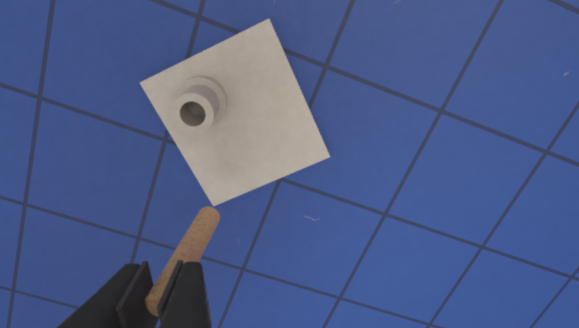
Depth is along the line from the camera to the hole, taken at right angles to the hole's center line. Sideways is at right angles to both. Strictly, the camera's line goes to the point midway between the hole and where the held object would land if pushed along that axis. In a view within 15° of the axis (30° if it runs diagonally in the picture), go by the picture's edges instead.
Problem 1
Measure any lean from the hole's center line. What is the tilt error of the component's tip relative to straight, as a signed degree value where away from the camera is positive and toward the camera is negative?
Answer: -5°
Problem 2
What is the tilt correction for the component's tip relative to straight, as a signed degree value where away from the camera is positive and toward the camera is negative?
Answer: +5°
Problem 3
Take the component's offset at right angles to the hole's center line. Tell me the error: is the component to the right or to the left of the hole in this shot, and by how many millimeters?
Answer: To the right, 16.3 millimeters
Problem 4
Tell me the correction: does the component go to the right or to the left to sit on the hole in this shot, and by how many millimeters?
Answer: To the left, 16.3 millimeters
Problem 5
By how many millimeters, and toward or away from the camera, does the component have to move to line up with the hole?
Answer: 26.8 mm toward the camera.
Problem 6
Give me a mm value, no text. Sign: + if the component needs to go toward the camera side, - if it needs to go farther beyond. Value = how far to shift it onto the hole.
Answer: 26.8
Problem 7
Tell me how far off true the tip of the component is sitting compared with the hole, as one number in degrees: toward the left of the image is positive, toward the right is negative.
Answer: -6°
